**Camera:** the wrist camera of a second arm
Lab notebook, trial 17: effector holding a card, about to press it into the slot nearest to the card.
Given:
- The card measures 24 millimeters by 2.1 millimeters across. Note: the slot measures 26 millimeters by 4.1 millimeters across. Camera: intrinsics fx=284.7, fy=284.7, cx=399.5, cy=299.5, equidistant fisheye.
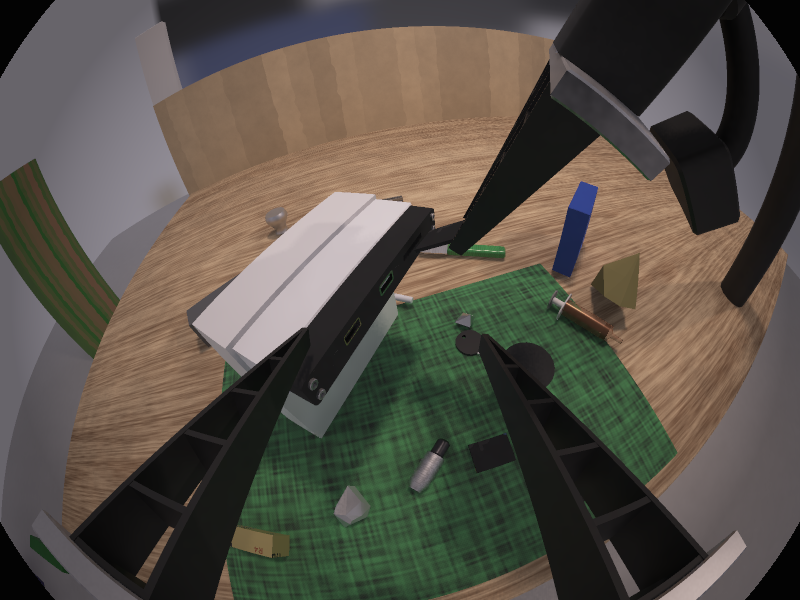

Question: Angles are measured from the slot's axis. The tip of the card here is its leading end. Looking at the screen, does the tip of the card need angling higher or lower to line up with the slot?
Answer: Higher

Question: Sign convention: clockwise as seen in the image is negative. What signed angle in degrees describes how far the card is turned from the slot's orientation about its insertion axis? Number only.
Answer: -5

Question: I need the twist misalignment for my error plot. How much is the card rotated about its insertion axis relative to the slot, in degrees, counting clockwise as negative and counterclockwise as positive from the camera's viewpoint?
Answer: -5°

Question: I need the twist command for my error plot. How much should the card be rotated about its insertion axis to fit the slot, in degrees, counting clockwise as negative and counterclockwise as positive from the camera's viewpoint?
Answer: 5°

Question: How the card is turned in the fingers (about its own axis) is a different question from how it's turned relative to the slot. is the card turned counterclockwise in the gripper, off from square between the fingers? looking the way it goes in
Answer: no

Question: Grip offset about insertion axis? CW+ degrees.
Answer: +11°

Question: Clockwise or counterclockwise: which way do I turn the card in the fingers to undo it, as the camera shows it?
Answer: counterclockwise

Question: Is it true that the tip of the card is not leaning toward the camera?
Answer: Yes

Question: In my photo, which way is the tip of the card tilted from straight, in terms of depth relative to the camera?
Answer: Away from the camera

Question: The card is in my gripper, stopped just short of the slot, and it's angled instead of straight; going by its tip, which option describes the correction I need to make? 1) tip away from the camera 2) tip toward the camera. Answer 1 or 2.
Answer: 2

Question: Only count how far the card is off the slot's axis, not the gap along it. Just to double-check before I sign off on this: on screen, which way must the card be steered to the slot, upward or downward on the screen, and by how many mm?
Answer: Downward, 4.2 mm

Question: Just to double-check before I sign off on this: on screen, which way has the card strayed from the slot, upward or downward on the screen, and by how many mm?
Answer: Upward, 4.2 mm
